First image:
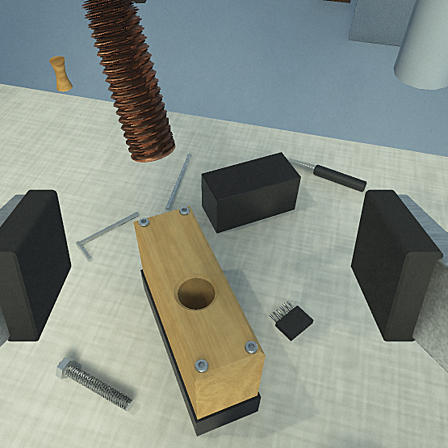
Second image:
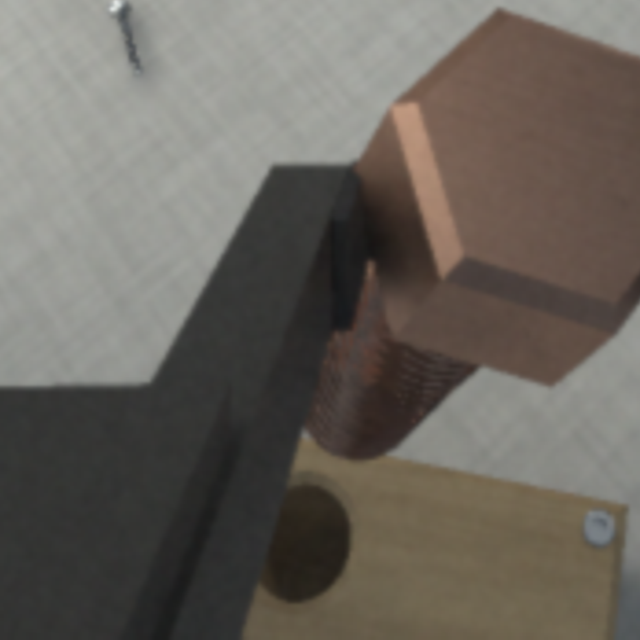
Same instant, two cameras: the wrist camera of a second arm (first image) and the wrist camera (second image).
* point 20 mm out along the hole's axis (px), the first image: (195, 269)
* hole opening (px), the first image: (196, 291)
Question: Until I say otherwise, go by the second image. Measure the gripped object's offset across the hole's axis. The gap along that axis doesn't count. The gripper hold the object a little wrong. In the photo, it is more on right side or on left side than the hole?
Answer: Right side
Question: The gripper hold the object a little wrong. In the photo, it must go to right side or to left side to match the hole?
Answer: Left side
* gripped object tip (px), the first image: (153, 152)
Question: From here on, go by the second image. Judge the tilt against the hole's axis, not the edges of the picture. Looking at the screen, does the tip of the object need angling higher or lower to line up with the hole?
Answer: Higher
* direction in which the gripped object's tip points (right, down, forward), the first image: [0.21, 0.81, 0.54]
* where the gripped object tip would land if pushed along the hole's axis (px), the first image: (168, 271)
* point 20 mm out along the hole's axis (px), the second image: (284, 521)
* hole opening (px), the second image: (299, 540)
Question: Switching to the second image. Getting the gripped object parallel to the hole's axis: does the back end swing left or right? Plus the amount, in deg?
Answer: 20° left
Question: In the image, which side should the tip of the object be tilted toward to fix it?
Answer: Right
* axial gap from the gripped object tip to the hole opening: 84.7 mm
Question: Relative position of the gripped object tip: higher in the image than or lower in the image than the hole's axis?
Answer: higher
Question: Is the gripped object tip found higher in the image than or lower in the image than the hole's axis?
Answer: higher
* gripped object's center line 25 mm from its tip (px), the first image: (136, 94)
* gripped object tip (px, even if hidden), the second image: (357, 391)
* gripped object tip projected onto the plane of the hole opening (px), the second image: (401, 503)
